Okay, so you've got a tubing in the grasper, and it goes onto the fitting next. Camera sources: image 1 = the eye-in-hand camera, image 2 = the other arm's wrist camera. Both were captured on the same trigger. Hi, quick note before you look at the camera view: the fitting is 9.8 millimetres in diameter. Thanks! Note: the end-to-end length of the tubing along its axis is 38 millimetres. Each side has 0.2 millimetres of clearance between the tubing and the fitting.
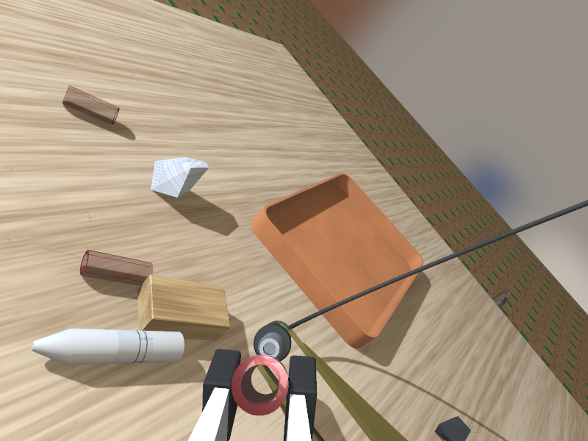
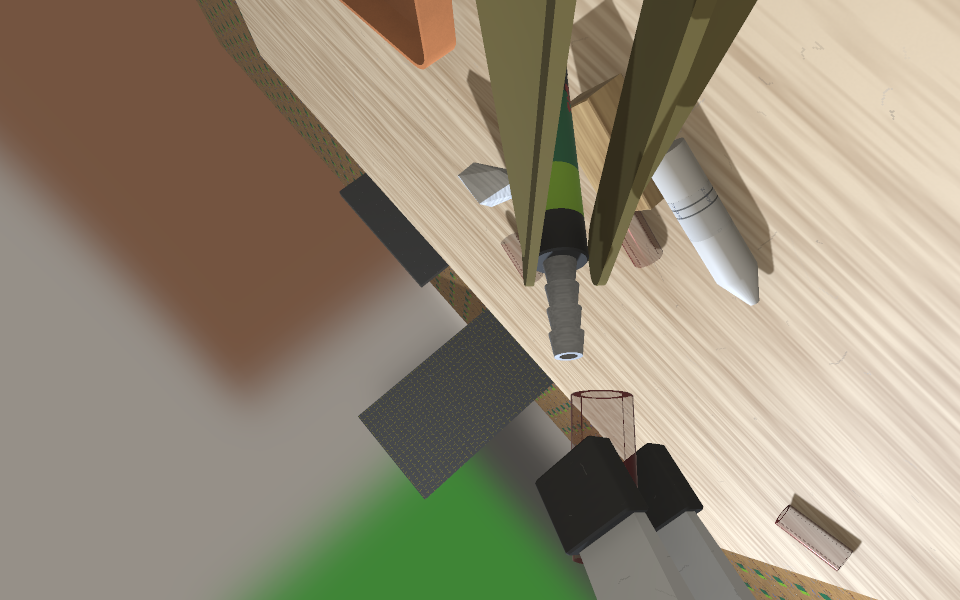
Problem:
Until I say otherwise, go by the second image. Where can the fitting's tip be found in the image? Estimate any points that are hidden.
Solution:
[568, 356]
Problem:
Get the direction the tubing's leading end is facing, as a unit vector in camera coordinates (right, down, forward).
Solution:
[0.04, -0.95, 0.31]
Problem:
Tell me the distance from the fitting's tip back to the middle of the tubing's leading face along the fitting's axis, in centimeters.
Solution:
1.20 cm
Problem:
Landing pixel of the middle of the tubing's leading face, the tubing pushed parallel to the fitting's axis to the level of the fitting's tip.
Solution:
[596, 348]
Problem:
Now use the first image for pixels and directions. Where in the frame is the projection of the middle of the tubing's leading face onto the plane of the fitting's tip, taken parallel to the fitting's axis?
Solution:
[267, 373]
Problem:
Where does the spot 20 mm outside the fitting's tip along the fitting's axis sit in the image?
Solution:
[266, 353]
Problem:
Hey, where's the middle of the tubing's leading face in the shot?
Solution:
[265, 378]
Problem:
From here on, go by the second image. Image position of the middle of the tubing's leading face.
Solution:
[601, 394]
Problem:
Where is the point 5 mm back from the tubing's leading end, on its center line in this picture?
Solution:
[602, 415]
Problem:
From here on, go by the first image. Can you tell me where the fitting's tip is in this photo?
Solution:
[269, 348]
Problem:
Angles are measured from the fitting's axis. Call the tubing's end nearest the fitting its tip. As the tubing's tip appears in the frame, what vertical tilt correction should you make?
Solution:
Tip tilted up
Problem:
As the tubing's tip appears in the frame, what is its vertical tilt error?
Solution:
Tip tilted down
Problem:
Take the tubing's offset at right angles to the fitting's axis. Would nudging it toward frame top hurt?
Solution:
No
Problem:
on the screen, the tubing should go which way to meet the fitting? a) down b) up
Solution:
b
